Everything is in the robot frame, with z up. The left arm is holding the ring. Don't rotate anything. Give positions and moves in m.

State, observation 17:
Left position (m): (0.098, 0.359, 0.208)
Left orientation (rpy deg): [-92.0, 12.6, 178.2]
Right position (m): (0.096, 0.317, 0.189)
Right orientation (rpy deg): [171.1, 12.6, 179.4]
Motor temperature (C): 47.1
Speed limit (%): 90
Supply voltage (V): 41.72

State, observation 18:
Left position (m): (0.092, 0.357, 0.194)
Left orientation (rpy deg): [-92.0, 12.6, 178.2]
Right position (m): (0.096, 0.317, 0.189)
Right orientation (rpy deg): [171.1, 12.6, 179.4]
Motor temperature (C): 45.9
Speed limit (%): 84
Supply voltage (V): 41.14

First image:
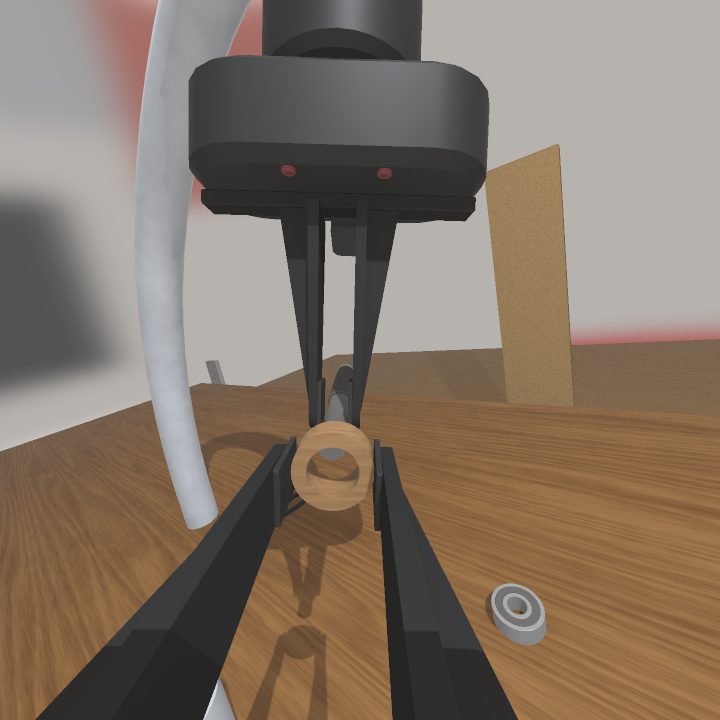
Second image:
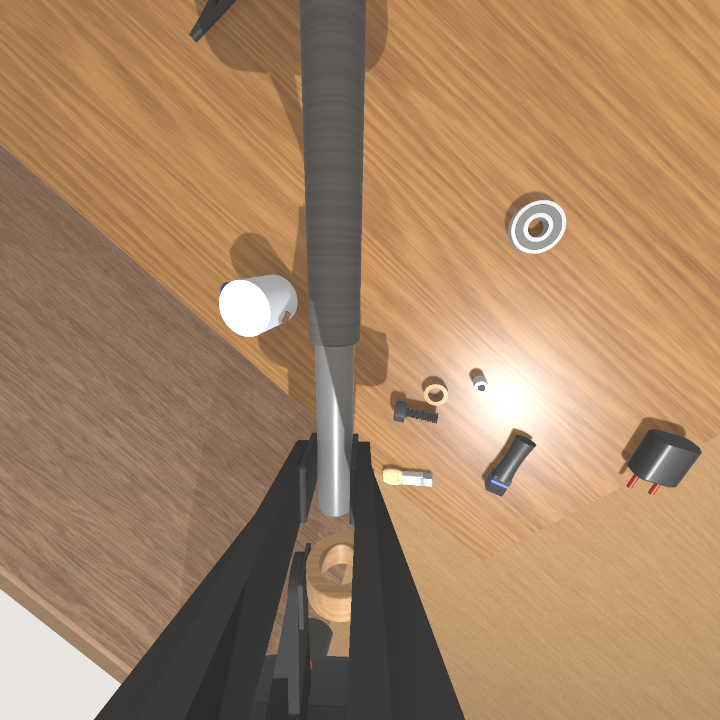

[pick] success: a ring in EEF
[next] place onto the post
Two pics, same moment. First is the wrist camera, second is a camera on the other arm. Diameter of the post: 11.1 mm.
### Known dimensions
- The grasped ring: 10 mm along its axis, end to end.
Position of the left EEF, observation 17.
(0.098, 0.359, 0.208)
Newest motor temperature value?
45.9 C
